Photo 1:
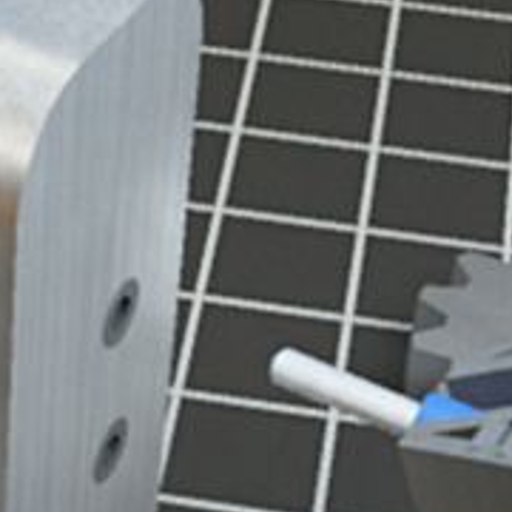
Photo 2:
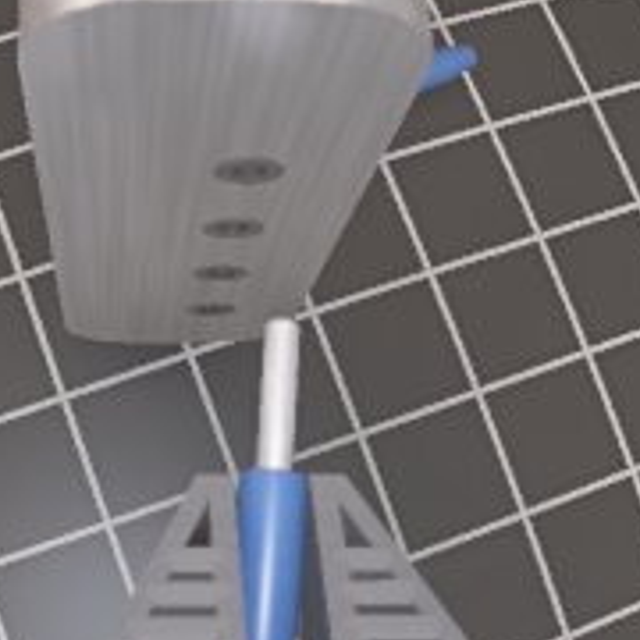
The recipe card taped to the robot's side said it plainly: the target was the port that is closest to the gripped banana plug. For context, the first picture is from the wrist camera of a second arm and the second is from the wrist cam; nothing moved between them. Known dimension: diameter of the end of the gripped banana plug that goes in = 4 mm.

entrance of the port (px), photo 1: (120, 313)
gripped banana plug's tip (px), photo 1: (276, 364)
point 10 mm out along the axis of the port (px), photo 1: (201, 343)
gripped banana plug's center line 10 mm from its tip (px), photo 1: (356, 397)
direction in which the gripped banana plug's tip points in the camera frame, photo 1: [-0.81, -0.37, 0.46]
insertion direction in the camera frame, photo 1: [-0.86, -0.35, 0.38]
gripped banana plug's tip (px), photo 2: (282, 321)
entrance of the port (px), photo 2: (249, 171)
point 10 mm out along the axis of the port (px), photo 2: (252, 252)
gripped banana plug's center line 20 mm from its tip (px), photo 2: (272, 493)
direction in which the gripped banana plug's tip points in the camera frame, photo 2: [0.09, -0.98, 0.17]
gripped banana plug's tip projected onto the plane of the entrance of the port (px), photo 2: (276, 177)
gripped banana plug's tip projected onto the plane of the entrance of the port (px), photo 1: (134, 309)

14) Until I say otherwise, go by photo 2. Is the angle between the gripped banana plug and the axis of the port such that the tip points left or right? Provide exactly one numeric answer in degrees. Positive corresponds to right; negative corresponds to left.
5

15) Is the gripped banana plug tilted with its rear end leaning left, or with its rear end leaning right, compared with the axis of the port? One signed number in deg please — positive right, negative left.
-5

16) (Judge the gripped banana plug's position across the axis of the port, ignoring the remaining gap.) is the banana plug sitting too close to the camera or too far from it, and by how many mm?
too far from the camera, 2 mm

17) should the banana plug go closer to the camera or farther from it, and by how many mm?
closer to the camera, 2 mm

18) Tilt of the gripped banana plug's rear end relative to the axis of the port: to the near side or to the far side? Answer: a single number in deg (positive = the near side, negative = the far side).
3

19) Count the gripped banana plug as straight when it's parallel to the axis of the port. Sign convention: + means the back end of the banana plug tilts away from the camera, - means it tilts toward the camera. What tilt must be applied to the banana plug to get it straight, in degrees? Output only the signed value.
+3

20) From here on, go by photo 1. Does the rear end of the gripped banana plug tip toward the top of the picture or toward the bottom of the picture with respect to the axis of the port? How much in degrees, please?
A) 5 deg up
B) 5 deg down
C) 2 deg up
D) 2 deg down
D

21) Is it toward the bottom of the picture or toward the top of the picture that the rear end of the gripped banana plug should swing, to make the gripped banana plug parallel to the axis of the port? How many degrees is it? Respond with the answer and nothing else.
2 deg up

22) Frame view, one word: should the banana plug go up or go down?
down

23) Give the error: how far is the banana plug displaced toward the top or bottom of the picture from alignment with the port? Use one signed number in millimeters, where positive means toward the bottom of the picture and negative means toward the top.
-1 mm
